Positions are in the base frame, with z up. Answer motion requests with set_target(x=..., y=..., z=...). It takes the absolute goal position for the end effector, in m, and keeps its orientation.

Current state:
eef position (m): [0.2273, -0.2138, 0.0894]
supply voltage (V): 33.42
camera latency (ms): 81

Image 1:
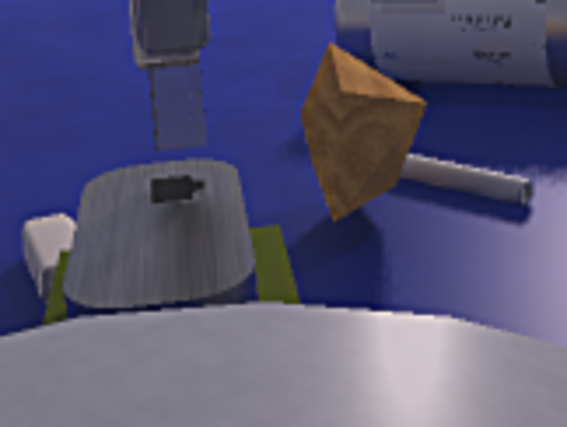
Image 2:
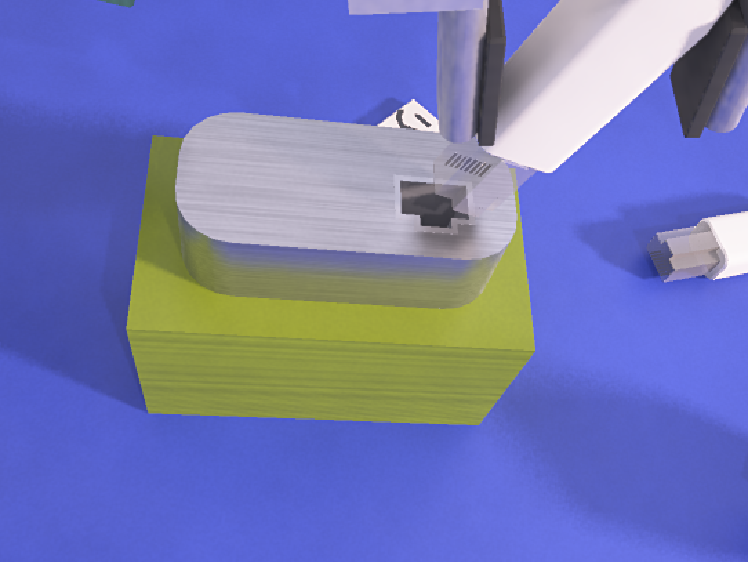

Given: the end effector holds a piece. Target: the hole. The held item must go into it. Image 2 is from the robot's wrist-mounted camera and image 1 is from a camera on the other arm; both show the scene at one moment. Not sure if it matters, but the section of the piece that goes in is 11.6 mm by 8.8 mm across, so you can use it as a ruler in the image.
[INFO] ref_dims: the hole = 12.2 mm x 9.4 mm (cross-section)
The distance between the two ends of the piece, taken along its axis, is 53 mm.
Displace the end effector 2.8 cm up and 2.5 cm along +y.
set_target(x=0.2273, y=-0.1888, z=0.1174)
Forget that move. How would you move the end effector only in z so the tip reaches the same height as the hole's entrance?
set_target(x=0.2273, y=-0.2138, z=0.0833)
